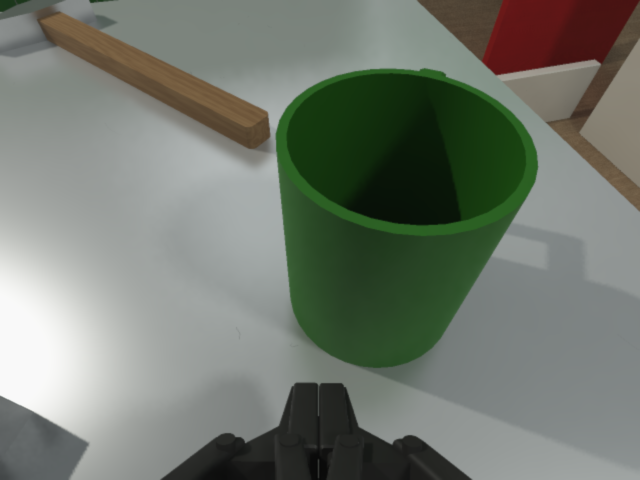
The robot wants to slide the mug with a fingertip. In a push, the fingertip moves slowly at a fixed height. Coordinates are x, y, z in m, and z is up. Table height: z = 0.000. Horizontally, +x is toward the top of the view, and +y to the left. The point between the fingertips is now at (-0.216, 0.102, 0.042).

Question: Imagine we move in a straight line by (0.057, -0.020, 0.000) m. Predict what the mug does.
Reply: It slides along with almost no turn.
